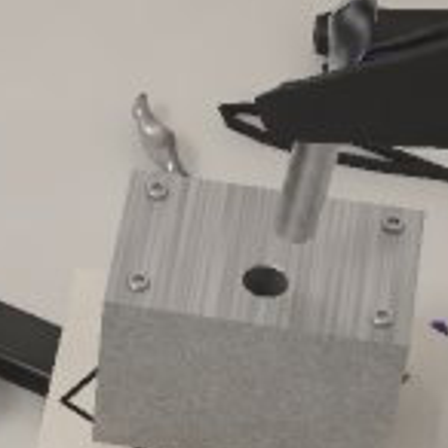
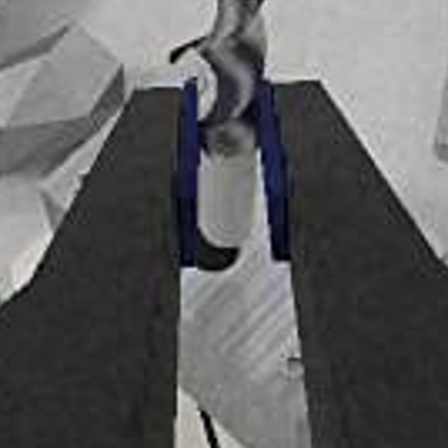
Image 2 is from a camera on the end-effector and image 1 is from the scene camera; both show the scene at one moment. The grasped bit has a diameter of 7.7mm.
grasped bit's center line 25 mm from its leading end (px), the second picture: (228, 153)
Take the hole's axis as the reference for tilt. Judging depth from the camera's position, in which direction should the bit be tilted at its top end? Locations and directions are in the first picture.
Away from the camera's position
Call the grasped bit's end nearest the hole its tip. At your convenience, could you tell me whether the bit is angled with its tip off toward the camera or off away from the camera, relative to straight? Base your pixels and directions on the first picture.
Away
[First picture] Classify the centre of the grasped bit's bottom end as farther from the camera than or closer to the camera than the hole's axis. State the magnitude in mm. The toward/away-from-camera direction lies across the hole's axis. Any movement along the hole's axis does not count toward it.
0 mm
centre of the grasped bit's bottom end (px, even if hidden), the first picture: (293, 230)
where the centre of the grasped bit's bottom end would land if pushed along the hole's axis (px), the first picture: (284, 284)
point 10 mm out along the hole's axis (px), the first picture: (271, 239)
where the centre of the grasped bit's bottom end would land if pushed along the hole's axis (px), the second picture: (228, 262)
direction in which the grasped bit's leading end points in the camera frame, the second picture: [-0.01, 0.53, 0.85]
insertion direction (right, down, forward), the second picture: [0.03, 0.61, 0.80]
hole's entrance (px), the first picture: (265, 280)
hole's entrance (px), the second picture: (213, 246)
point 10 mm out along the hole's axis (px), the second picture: (211, 217)
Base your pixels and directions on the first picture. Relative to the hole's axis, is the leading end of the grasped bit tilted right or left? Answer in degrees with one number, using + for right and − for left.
-5
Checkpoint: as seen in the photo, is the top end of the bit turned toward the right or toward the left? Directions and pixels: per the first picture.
right
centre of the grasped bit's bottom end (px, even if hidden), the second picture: (226, 223)
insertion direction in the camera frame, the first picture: [-0.04, 0.61, 0.79]
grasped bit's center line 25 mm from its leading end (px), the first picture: (322, 127)
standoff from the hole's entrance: 13 mm
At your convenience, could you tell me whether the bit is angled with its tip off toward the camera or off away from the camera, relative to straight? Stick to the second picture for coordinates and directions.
Away
